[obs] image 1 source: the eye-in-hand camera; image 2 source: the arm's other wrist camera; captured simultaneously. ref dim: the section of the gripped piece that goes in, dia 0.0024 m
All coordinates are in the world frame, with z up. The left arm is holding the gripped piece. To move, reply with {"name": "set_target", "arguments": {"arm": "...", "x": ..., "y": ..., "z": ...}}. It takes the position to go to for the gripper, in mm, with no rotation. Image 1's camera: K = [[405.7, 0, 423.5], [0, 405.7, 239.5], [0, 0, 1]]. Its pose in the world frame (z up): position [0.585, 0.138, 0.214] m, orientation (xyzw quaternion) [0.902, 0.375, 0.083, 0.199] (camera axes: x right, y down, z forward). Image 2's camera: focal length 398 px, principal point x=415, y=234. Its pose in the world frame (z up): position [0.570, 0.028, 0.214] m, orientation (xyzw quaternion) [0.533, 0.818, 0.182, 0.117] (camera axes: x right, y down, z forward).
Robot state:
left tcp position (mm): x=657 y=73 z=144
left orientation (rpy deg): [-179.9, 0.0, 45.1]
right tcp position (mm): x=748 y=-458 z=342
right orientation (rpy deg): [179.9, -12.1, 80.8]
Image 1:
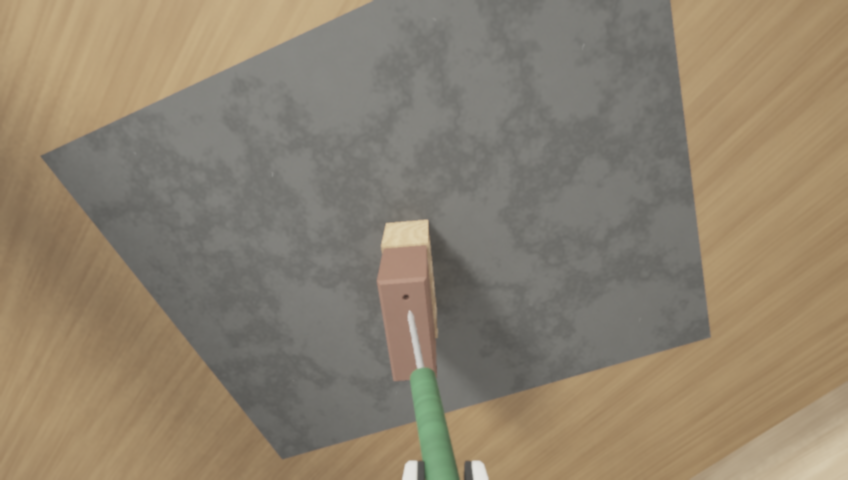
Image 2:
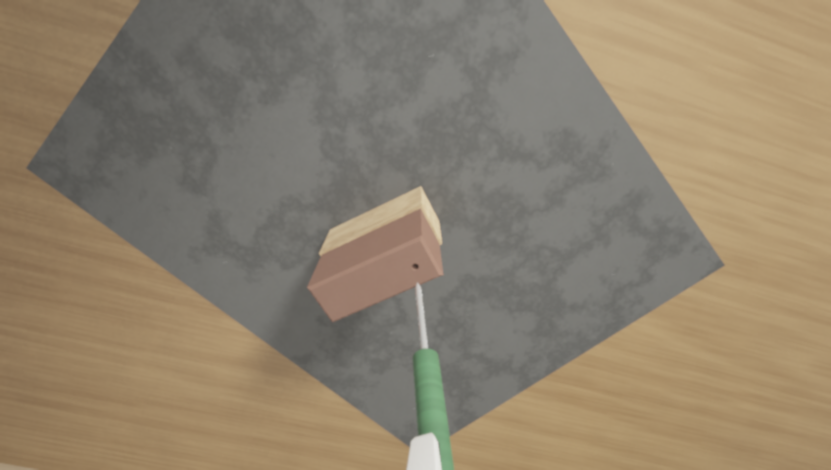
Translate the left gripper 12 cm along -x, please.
{"name": "set_target", "arguments": {"arm": "left", "x": 537, "y": 73, "z": 144}}

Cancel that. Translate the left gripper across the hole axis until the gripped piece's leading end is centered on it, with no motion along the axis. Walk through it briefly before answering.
Now at x=657 y=73 z=144
Move by x=-1 y=-1 z=0
x: 657 - 1 = 656
y: 73 - 1 = 72
z: 144 + 0 = 144
Answer: {"name": "set_target", "arguments": {"arm": "left", "x": 656, "y": 72, "z": 144}}
